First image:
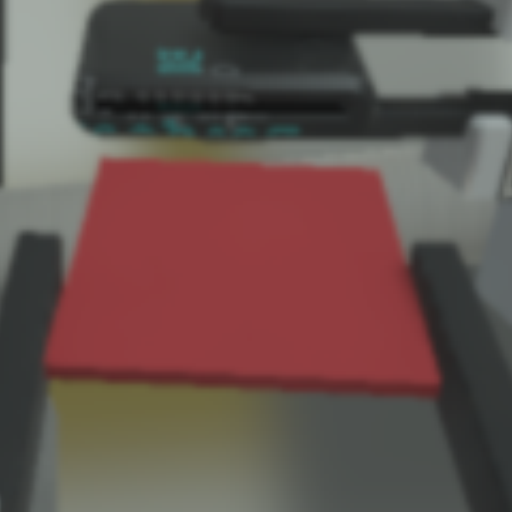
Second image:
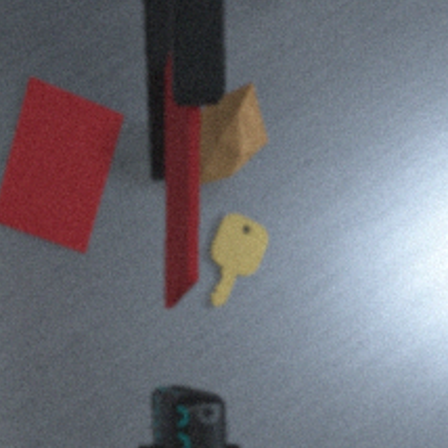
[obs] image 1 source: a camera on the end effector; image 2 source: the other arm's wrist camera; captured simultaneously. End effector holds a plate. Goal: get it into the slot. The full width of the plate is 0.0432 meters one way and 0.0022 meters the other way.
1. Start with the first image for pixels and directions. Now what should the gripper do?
Tilt the plate's tail end 2.3° to the right and 3.0° away from the viewer, pivoting on its leading end. Move the plate 2.0 mm to the left and 1.2 mm toward the viewer. Then guide it straight in.
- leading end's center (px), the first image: [239, 168]
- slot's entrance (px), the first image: [220, 108]
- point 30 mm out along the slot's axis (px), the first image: [227, 183]
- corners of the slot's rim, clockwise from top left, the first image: [92, 99], [349, 103], [347, 118], [93, 114]
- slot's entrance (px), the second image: [184, 389]
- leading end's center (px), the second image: [179, 297]
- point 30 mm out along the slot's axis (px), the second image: [180, 267]
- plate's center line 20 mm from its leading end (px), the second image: [179, 212]
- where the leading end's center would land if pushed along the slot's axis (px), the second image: [181, 390]
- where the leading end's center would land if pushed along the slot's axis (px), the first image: [233, 114]
